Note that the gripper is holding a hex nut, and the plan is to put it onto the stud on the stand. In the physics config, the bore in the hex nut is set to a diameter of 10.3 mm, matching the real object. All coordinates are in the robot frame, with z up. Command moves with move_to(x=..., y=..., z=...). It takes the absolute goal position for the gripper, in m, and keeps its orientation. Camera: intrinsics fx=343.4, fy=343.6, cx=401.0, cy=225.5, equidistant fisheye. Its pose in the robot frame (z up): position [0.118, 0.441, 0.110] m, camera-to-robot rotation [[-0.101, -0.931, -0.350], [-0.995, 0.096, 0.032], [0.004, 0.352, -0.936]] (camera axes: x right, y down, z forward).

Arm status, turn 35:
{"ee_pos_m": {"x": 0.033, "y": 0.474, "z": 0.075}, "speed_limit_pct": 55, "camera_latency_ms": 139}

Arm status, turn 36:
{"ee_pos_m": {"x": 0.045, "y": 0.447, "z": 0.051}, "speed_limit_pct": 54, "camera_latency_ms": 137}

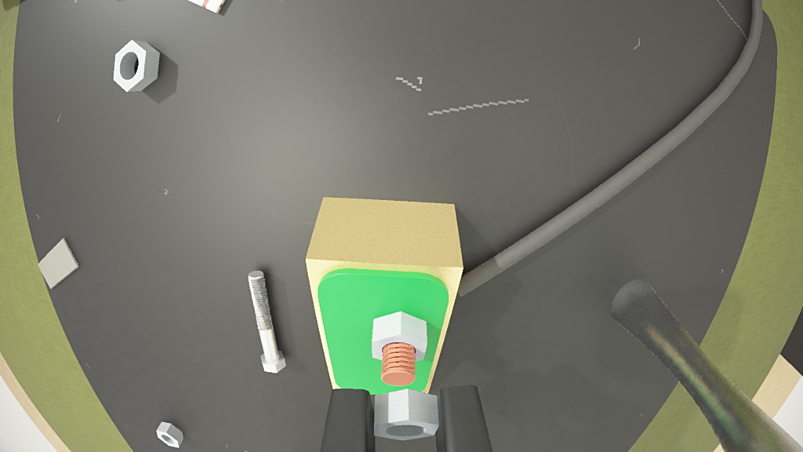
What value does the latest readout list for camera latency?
137 ms
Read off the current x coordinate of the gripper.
0.045
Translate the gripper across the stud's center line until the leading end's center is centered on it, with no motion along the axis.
move_to(x=0.044, y=0.449, z=0.050)
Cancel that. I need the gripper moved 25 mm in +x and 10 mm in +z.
move_to(x=0.070, y=0.447, z=0.061)
